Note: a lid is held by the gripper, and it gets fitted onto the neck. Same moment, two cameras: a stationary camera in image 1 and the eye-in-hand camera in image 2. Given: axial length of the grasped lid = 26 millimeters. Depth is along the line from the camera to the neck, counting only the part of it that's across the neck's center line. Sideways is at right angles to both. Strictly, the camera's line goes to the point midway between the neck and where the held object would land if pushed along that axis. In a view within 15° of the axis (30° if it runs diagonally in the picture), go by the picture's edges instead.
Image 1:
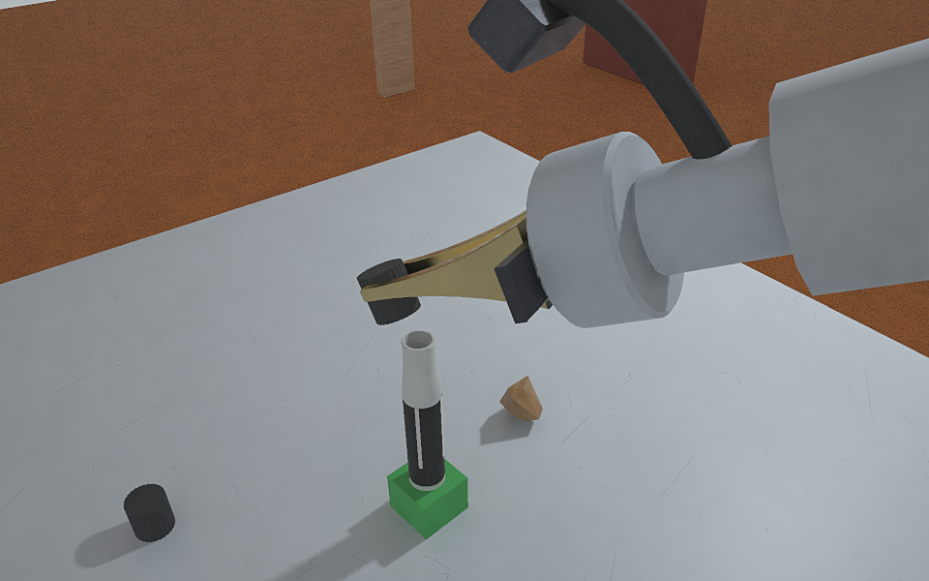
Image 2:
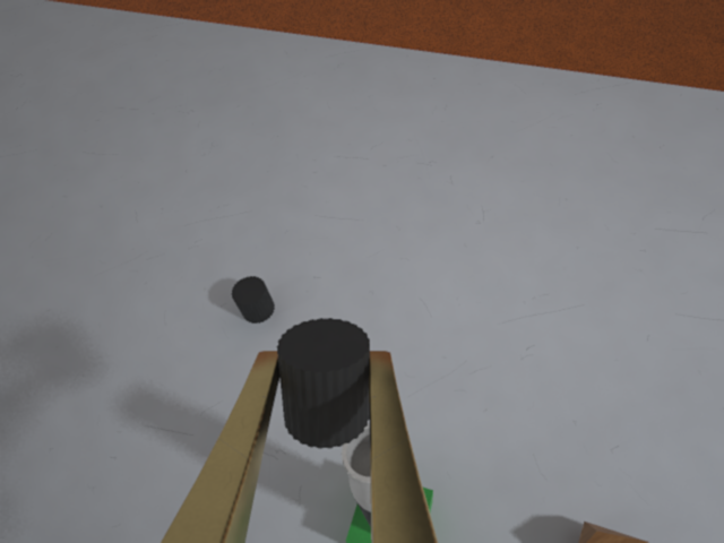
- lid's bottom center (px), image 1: [398, 313]
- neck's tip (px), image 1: [418, 339]
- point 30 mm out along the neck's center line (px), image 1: [415, 293]
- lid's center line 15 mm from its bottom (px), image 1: [387, 287]
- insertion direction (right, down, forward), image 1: [0.02, 0.82, 0.58]
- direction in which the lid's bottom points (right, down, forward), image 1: [0.36, 0.89, 0.26]
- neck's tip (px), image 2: [369, 451]
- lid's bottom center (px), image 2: [326, 415]
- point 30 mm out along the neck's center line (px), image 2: [359, 419]
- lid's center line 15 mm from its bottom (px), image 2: [325, 374]
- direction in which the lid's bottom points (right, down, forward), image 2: [0.00, 0.89, 0.45]
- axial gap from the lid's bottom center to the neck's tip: 22.5 mm
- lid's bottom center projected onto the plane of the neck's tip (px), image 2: [338, 440]
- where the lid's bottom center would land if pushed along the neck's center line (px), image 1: [401, 348]
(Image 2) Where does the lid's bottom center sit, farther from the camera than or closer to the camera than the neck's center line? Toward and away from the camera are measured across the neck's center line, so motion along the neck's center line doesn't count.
farther
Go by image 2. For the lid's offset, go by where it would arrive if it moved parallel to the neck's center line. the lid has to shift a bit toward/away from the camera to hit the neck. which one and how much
toward, 7.7 mm
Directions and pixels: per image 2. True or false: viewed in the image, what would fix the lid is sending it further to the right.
True
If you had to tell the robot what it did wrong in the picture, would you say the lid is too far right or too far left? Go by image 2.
I'd say it's too far left.
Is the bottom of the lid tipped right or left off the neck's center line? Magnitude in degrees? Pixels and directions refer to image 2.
15.0 degrees left
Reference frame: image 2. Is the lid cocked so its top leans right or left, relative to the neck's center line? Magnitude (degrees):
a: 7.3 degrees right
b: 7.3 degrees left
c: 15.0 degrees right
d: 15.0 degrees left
c
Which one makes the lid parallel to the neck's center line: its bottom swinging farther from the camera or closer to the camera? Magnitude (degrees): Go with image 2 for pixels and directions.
23.0 degrees farther
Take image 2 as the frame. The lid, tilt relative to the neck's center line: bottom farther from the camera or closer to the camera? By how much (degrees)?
23.0 degrees closer
